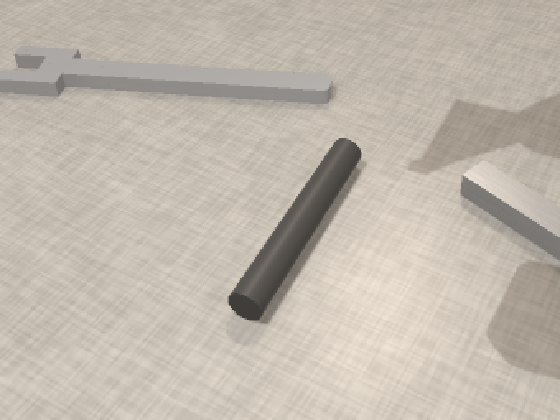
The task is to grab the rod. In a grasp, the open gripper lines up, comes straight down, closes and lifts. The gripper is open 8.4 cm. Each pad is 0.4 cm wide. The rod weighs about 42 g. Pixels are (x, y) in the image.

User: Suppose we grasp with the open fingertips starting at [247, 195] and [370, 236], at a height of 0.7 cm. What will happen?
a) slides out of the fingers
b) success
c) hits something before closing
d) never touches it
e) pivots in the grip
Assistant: b
